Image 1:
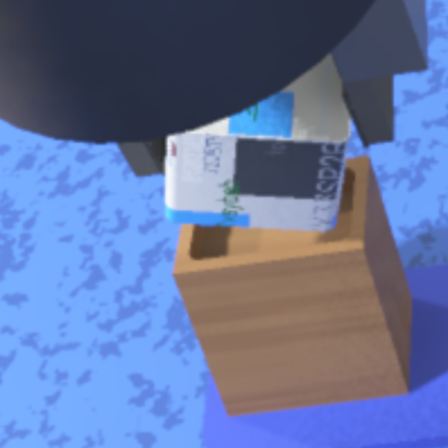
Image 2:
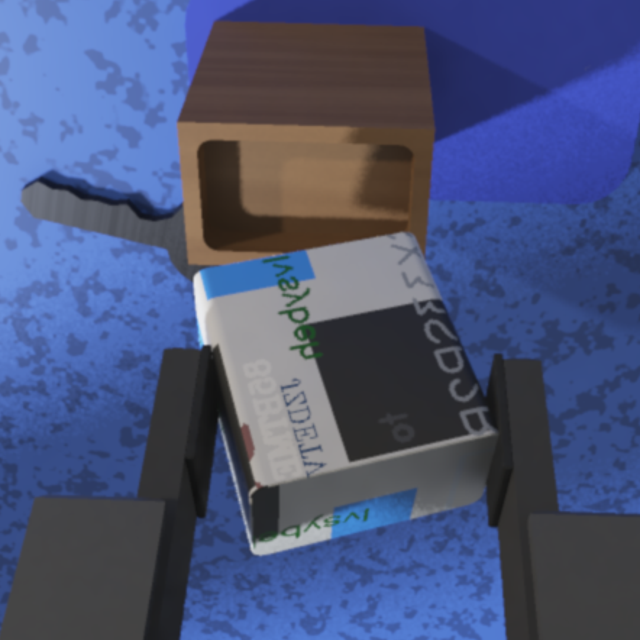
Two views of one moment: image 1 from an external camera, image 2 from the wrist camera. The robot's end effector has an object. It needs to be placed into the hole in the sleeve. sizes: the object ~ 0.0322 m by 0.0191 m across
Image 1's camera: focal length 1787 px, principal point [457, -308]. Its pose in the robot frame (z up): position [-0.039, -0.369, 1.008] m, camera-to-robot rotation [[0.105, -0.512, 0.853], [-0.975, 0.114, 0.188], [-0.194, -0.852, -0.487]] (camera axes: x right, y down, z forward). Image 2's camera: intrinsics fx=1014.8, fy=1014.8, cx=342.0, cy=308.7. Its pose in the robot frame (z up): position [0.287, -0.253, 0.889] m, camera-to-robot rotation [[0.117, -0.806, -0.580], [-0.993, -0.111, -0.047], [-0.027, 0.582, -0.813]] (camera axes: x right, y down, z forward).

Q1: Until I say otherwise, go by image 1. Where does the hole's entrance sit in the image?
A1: [273, 212]

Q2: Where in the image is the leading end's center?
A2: [254, 181]

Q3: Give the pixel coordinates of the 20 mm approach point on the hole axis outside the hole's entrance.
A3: [248, 140]

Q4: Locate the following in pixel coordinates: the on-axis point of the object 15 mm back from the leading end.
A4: [257, 142]

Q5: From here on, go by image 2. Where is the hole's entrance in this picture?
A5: [305, 200]

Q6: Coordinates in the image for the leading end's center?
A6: [305, 291]

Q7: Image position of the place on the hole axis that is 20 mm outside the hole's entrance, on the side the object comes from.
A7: [297, 271]

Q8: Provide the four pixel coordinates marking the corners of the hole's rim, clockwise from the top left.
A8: [195, 139], [415, 145], [408, 256], [203, 250]

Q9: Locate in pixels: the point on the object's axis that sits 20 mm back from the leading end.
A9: [343, 404]

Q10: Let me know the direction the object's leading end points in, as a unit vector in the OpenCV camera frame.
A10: [-0.28, -0.77, 0.57]

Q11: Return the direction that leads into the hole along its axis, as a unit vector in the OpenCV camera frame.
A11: [0.03, -0.58, 0.81]

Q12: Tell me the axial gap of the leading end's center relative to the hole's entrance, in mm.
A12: 15.4

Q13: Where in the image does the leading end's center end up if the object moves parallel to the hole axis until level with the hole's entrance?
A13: [310, 236]

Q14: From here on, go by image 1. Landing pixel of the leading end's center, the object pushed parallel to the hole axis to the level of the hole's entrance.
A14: [273, 237]

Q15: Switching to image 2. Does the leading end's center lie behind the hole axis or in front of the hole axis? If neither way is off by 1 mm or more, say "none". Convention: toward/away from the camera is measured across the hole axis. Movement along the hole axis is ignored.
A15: Behind

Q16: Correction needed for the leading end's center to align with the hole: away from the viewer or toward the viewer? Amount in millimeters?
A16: 6.5 mm toward

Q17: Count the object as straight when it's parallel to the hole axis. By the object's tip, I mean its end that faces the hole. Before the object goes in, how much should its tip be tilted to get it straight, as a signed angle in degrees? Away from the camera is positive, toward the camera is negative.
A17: +16°

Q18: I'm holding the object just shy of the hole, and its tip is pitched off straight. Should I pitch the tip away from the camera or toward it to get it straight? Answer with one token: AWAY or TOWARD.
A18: AWAY

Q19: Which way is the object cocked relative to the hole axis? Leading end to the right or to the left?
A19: Left

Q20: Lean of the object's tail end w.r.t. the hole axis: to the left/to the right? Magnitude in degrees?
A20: 19 deg right

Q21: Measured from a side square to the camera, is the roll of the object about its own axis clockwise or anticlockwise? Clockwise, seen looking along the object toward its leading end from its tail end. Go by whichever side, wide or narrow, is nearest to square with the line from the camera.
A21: Clockwise
